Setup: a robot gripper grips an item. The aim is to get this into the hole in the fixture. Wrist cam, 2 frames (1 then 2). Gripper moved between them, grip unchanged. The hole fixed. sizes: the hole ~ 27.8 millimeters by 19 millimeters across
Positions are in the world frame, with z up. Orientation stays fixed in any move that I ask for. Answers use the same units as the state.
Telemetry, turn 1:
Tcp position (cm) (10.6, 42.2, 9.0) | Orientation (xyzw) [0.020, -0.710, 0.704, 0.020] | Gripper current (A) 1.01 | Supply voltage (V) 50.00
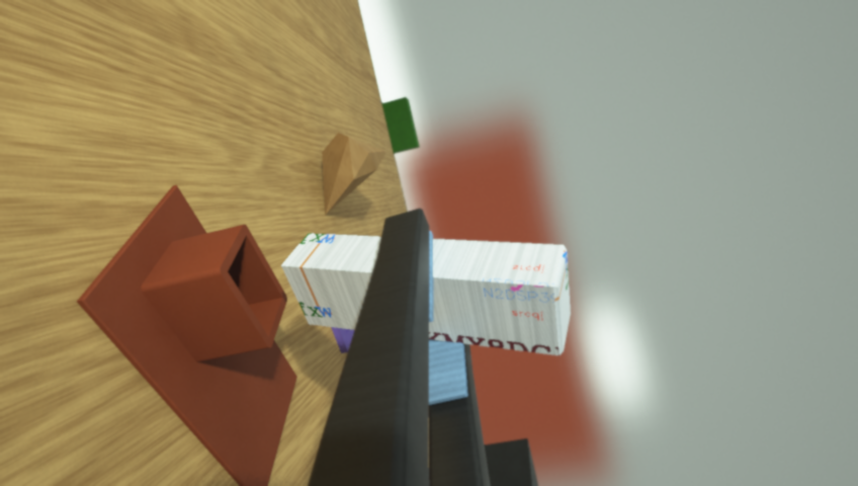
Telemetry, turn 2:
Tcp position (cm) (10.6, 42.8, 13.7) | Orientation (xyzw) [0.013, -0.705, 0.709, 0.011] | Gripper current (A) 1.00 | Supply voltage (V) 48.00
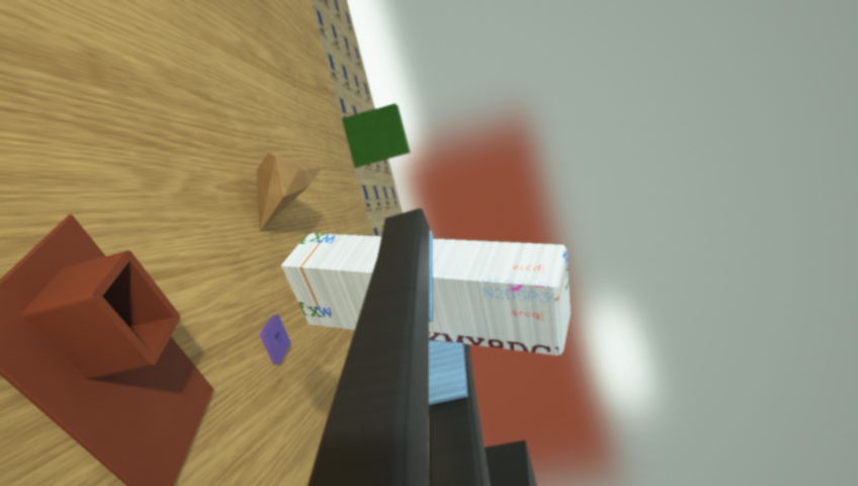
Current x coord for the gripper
10.6
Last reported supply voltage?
48.00 V
